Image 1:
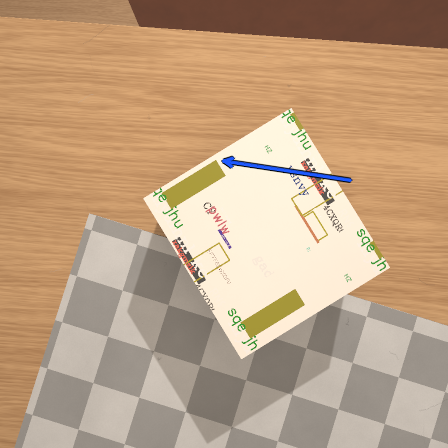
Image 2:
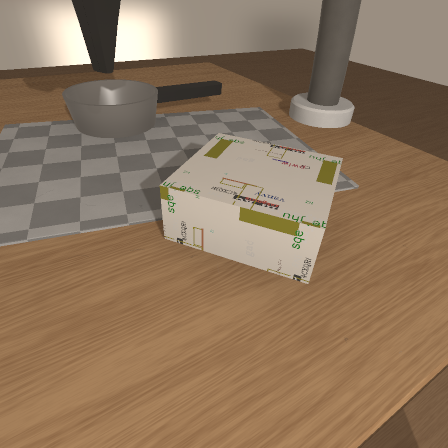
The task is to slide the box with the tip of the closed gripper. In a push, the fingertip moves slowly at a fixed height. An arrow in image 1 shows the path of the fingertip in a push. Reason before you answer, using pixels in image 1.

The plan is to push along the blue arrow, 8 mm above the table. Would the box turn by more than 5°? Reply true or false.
Center of mass: [260, 232]
Path: [350, 180] to [224, 161]
Looking along the push, its line passes 47 mm right of the center of mass.
Pushing on the right turns it counterclockwise.
Answer: true
